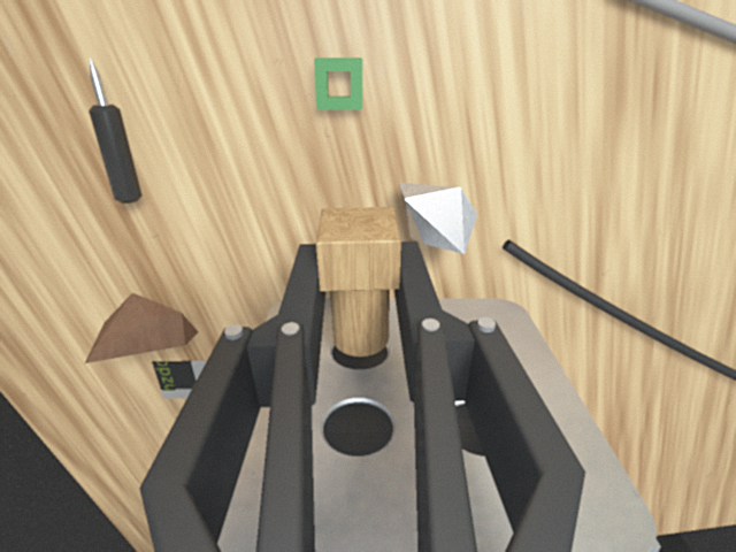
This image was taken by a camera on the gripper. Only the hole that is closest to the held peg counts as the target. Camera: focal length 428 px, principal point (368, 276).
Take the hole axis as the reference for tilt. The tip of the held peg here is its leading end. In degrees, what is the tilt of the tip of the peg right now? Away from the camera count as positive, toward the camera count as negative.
+6°
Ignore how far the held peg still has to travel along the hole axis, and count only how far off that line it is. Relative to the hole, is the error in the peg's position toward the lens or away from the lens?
Toward the lens
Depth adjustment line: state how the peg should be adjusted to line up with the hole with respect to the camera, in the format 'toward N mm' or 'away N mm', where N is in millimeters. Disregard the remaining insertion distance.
away 2.3 mm
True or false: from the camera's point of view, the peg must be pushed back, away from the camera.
True
